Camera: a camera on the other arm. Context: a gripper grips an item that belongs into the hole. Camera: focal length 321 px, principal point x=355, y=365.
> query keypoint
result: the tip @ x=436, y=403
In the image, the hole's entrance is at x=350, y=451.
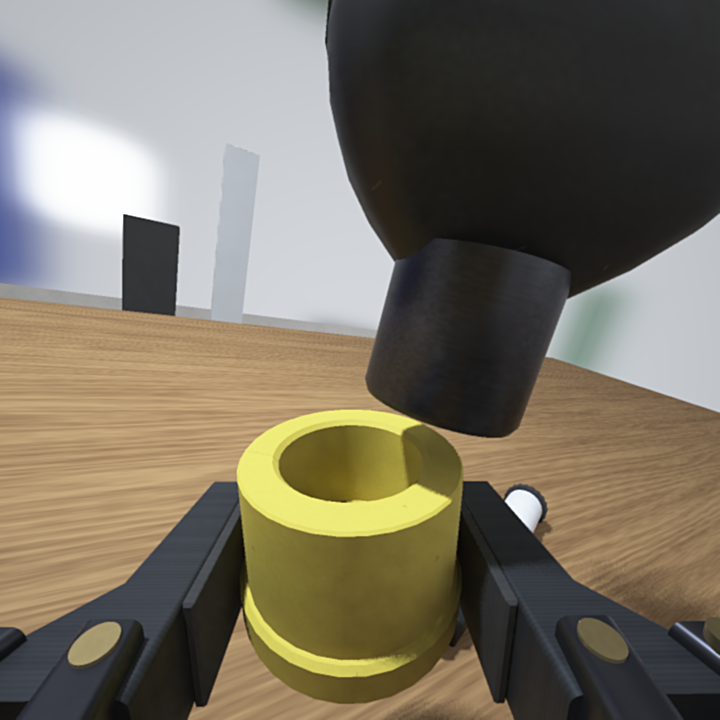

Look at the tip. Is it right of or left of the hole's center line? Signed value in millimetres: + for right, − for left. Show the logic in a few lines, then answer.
Tip at x=436, y=403, hole at x=350, y=451
Gap along the axis ≈ 10.1 mm
Pushed straight in, it lands at x=432, y=455
Its miss has a component of 81.7 px right
Scale that way ≈ 5.49 px/mm
Offset = 81.7 / 5.49 = 14.9 mm
Answer: 14.9
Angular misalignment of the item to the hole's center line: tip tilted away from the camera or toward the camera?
Toward
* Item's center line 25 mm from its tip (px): x=482, y=256
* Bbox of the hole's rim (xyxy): [278, 421, 423, 498]
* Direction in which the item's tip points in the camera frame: [-0.24, 0.95, 0.20]
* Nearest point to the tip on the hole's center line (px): x=350, y=400
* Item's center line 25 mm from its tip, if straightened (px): x=446, y=250
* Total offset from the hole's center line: 14.9 mm
